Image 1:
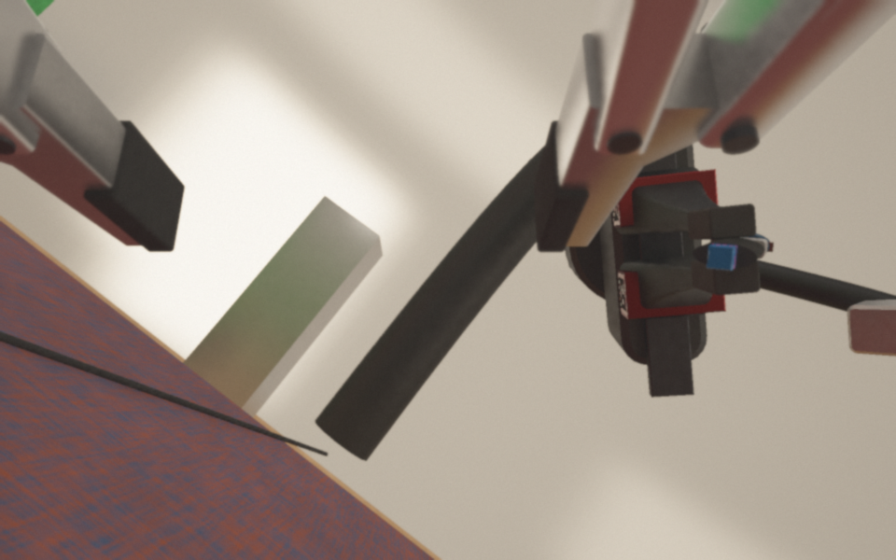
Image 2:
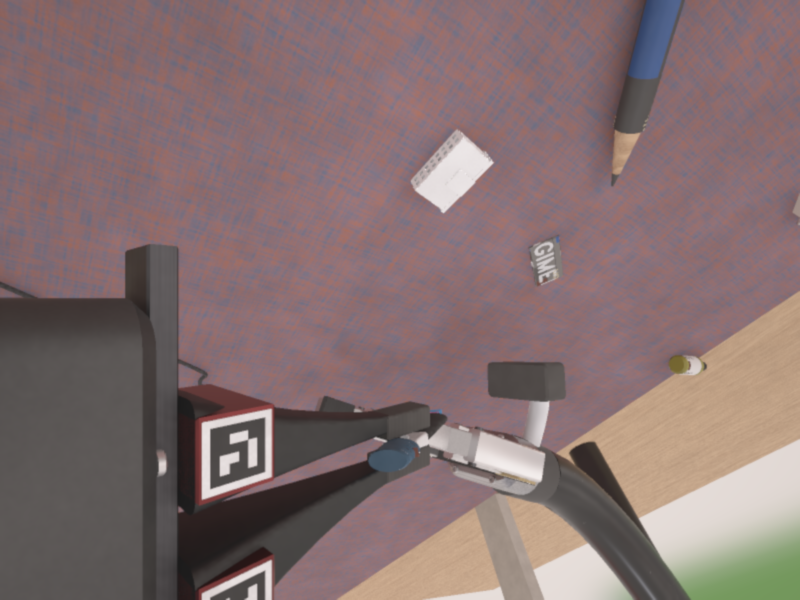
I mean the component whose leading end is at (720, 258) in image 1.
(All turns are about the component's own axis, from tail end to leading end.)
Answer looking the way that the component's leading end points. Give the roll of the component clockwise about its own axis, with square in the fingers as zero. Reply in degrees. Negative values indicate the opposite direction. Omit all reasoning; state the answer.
-9
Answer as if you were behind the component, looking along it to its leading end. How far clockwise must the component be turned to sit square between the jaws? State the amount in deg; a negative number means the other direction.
9
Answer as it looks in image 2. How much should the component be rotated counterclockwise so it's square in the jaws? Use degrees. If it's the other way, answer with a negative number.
-9
